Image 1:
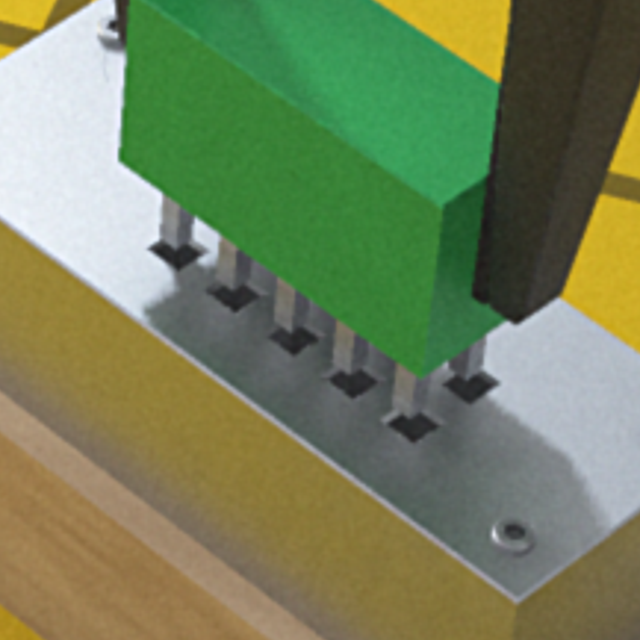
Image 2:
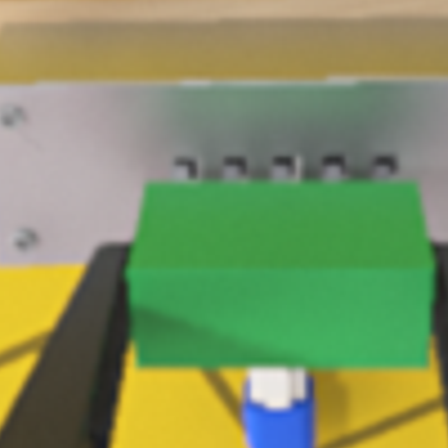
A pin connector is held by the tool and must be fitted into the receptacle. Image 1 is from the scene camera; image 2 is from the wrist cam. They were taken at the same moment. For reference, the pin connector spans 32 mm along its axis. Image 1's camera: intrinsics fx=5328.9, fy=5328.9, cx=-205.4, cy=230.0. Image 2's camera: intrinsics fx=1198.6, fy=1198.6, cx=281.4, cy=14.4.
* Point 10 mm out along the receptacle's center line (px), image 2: (286, 224)

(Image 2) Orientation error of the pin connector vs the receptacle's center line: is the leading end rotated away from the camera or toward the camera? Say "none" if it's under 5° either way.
none
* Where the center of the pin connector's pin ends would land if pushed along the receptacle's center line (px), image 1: (317, 312)
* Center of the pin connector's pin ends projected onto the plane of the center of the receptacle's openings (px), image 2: (281, 190)
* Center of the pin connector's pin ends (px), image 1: (318, 302)
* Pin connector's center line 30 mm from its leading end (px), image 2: (281, 311)
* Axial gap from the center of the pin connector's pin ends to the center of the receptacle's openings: 1.4 mm
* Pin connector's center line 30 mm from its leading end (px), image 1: (343, 75)
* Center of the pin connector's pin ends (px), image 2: (281, 194)
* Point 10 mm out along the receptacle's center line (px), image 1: (330, 242)
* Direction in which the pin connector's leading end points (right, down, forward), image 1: [-0.01, 0.73, 0.68]
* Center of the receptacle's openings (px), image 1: (321, 315)

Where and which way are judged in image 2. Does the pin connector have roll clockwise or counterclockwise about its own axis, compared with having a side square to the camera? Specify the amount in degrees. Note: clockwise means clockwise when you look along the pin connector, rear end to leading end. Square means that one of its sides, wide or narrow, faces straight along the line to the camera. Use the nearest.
0.0°
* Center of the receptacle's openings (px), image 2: (285, 190)

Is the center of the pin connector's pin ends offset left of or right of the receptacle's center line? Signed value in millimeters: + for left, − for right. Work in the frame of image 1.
+0.5
